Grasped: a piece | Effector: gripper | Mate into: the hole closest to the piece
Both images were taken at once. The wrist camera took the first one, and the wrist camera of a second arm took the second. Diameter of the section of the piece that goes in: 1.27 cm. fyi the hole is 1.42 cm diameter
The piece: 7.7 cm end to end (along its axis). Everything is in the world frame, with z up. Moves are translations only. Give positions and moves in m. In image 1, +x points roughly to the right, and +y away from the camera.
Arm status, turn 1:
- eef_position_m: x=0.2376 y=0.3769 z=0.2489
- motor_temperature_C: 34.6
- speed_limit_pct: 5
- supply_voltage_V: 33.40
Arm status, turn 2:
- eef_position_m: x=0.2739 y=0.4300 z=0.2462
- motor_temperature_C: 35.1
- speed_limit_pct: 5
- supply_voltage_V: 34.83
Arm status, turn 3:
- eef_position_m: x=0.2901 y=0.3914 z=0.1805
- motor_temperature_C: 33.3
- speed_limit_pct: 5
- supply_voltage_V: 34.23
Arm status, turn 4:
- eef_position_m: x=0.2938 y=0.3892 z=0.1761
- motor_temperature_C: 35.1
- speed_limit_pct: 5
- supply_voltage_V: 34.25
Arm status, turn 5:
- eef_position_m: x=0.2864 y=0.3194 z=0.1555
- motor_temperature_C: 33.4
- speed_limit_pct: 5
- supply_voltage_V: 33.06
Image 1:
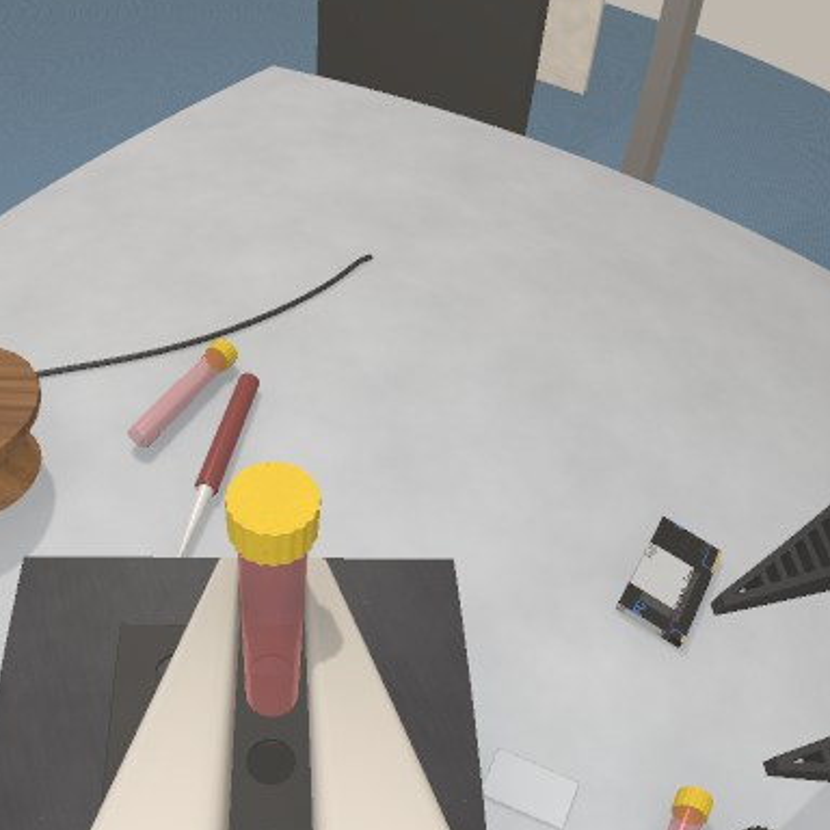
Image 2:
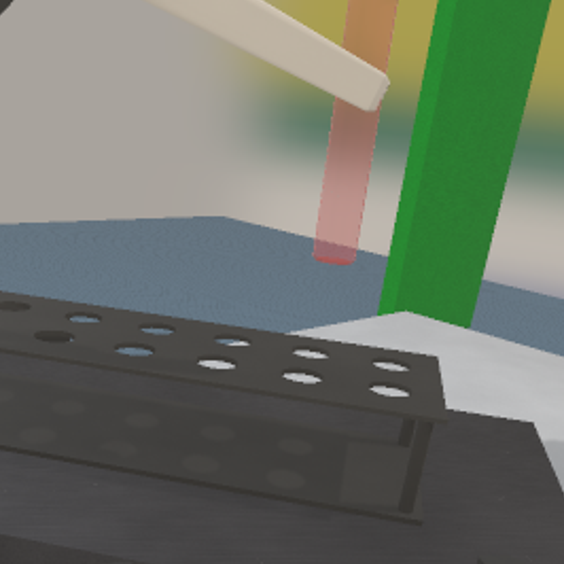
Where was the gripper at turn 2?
x=0.2739 y=0.4300 z=0.2462

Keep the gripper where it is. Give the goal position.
x=0.2864 y=0.3194 z=0.1555
